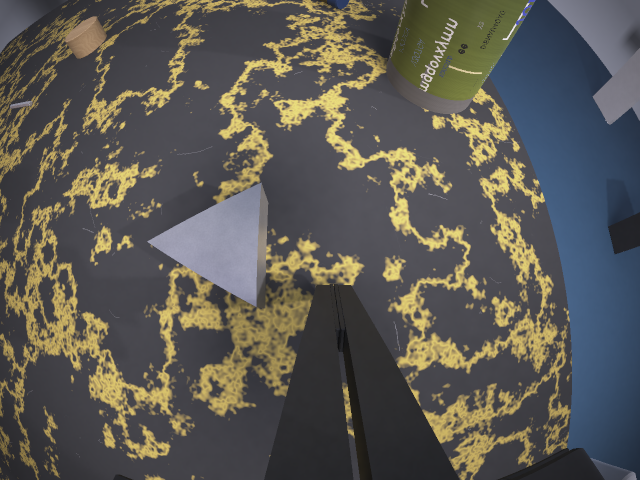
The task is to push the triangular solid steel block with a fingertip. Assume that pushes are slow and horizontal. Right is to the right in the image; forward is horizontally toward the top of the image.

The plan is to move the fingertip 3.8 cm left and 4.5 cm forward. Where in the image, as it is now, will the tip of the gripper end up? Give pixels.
[255, 200]

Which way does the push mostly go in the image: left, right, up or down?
up

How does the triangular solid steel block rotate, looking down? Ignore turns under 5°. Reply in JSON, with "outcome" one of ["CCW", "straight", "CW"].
{"outcome": "CCW"}

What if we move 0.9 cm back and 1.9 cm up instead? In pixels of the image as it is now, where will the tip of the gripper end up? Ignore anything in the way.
[337, 313]

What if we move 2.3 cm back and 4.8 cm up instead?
[347, 360]

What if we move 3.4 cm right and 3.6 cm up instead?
[437, 283]
